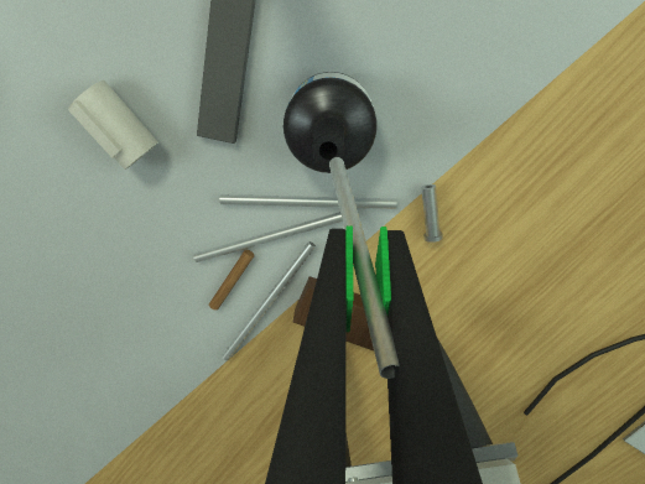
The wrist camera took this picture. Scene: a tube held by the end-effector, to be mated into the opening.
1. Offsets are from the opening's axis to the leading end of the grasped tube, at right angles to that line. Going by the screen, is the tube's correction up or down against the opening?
The correction is up on the screen.
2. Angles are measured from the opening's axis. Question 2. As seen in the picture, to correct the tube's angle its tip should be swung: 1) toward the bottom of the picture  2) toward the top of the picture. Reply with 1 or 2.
1
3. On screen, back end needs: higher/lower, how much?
Higher, 16.4°
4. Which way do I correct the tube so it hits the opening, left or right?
left
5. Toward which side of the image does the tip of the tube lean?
Left
